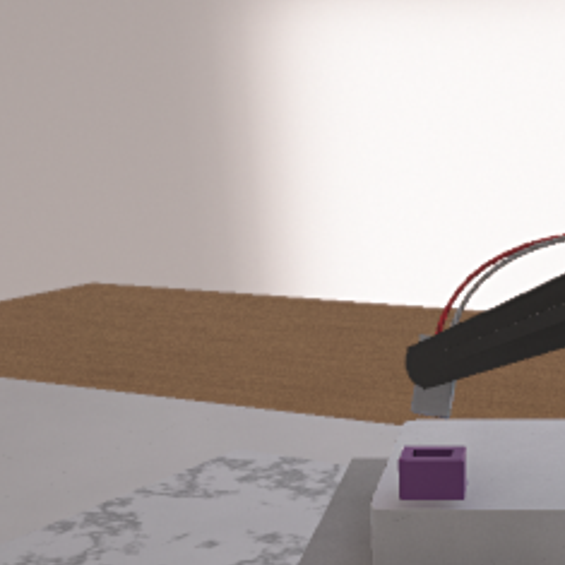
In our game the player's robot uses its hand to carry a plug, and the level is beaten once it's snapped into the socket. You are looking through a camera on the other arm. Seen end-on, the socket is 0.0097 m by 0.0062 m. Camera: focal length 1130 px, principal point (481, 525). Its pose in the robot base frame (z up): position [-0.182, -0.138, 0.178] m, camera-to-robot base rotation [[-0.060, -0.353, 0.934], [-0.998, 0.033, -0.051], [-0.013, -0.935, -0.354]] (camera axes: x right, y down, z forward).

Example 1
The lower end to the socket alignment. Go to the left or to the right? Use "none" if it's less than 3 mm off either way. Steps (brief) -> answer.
Lower end at (429, 415), socket at (432, 452)
Gap along the axis ≈ 10.2 mm
Pushed straight in, it lands at (431, 456)
Its miss has a component of 1.7 px to the left
Scale that way ≈ 4.18 px/mm
Offset = 1.7 / 4.18 = 0.4 mm
=> none
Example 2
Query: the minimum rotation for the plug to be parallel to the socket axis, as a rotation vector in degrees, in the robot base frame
[-12, -19, 0]
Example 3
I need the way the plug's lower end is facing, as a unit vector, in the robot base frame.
[-0.33, 0.21, -0.92]
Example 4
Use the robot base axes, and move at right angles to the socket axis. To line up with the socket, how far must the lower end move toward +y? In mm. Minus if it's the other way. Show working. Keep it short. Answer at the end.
Move to the right ≈ 0.4 mm, along [-0.01, -1.00, 0.00]
Move away from the viewer ≈ 3.3 mm, along [1.00, -0.01, 0.00]
y: 0.4 × -1.0 + 3.3 × -0.01 = -0.4 mm
=> -0.4
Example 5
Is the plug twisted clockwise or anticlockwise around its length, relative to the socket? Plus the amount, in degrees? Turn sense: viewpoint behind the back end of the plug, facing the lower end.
Hard to tell from this view: probably between 19° clockwise and 10° anticlockwise. I'd look again from closer, or from another side.
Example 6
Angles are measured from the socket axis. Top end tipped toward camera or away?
away
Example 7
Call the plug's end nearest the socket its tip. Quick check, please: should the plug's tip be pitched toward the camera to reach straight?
No
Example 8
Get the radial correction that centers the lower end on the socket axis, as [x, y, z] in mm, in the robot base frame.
[3.3, -0.4, 0.0]
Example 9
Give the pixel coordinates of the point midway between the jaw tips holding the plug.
(425, 364)
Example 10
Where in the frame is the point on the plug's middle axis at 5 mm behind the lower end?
(433, 394)
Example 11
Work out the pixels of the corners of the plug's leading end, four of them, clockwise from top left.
(409, 410), (447, 417), (449, 419), (412, 413)
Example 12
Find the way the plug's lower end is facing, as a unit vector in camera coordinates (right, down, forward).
[-0.18, 0.98, 0.01]
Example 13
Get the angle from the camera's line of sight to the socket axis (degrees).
73°
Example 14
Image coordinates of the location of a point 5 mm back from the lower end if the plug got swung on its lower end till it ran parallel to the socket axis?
(429, 394)
